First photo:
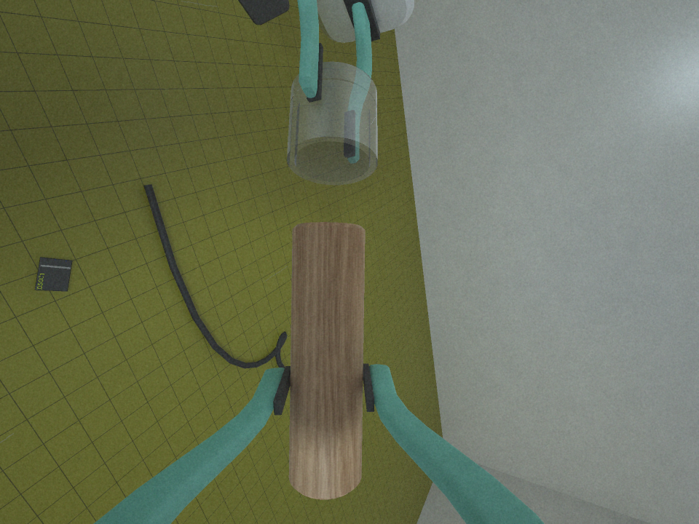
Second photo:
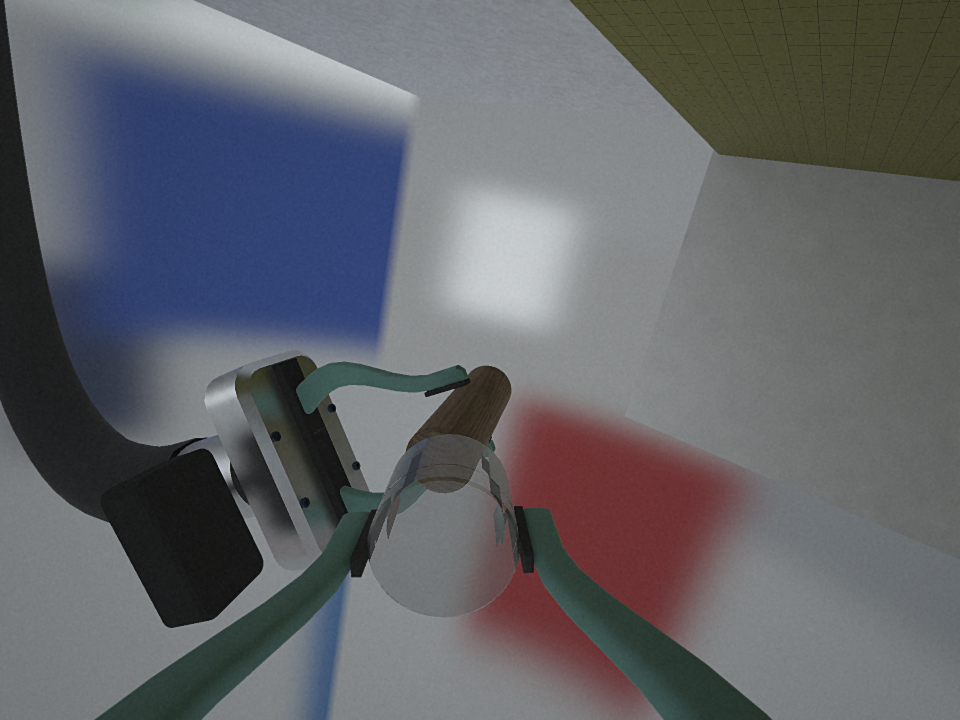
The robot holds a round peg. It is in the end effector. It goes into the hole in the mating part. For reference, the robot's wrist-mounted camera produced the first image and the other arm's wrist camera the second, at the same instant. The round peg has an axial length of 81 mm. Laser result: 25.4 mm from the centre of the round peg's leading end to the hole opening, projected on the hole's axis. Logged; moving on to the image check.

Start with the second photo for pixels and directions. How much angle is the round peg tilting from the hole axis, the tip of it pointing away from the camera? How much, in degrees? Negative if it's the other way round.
+7
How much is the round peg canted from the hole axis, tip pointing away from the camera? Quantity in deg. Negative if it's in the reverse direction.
+7
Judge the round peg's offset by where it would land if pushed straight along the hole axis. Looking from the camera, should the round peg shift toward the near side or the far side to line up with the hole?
Near side
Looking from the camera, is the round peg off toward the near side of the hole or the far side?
Far side
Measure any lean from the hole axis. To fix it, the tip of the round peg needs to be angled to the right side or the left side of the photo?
It needs to be angled to the right side.
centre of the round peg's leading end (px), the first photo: [329, 226]
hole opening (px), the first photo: [332, 163]
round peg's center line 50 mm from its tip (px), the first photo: [326, 381]
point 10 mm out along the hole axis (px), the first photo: [331, 189]
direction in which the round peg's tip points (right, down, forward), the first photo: [0.01, -1.00, 0.00]
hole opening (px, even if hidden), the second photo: [449, 491]
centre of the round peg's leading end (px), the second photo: [438, 462]
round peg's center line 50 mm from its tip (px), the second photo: [473, 409]
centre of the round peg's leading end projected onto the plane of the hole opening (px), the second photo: [431, 497]
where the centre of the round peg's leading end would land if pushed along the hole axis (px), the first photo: [331, 155]
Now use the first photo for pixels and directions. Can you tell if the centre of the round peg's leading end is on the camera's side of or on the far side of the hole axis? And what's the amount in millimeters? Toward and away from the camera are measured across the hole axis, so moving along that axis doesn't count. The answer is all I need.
camera's side, 5 mm
